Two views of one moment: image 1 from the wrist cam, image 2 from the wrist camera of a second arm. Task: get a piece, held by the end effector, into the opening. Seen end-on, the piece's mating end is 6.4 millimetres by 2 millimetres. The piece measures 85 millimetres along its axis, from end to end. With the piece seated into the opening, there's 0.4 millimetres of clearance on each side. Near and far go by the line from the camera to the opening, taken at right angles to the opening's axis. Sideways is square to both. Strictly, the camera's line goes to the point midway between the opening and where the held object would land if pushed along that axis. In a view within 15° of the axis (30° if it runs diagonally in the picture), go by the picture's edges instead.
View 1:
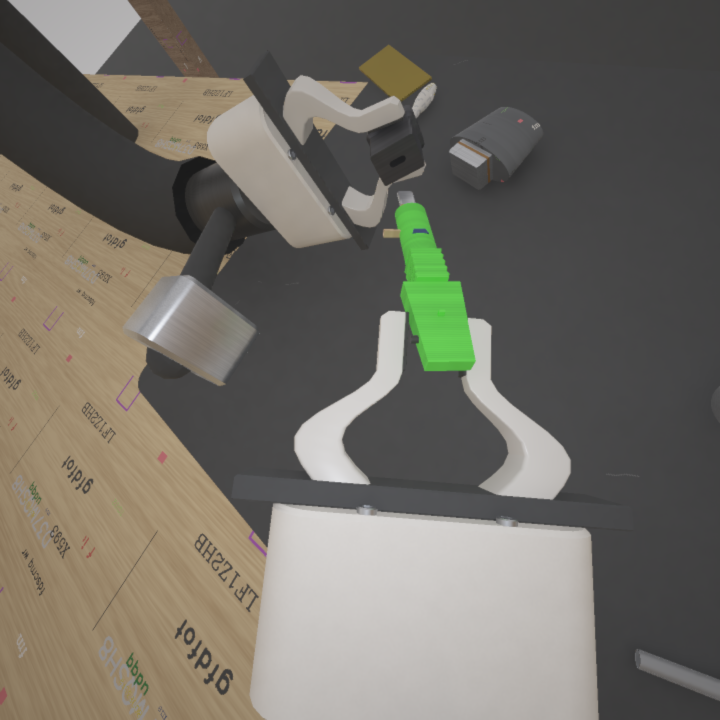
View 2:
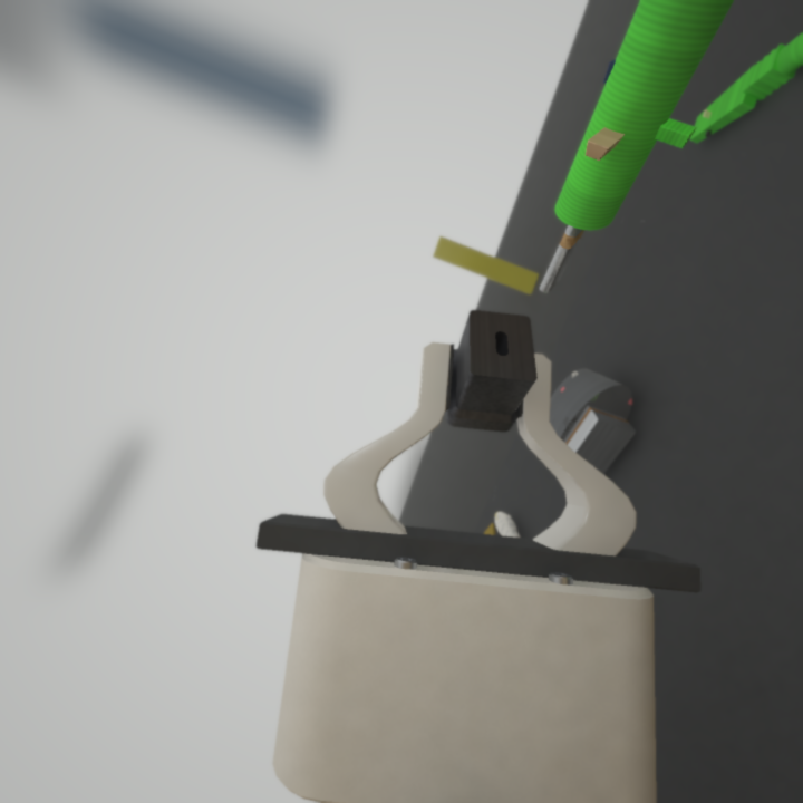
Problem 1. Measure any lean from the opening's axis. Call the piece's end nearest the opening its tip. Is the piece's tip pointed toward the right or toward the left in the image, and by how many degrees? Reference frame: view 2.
Toward the right, 2°
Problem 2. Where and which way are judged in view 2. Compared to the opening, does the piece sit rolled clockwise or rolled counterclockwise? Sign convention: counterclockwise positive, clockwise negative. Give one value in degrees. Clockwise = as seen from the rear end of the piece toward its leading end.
-33
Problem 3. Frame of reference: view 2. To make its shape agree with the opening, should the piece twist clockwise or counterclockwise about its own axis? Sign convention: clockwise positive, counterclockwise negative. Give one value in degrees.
-33
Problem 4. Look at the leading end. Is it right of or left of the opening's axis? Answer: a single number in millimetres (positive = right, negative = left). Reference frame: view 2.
3.4
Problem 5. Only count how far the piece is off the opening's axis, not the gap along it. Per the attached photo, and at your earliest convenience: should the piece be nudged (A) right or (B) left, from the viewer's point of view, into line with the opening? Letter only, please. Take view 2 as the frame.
B
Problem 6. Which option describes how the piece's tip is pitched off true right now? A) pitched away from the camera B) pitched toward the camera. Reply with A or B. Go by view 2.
B
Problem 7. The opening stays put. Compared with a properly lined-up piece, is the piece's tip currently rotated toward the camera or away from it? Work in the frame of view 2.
The tip is rotated 4° toward the camera.
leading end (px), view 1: (404, 193)
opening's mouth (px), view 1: (397, 161)
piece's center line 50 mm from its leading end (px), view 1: (426, 277)
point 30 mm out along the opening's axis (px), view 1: (402, 203)
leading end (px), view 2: (549, 284)
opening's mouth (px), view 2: (501, 343)
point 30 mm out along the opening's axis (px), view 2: (555, 228)
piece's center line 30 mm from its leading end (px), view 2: (640, 95)
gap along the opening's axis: 18.1 mm
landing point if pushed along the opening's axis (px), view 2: (518, 344)
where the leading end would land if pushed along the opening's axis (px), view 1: (401, 169)
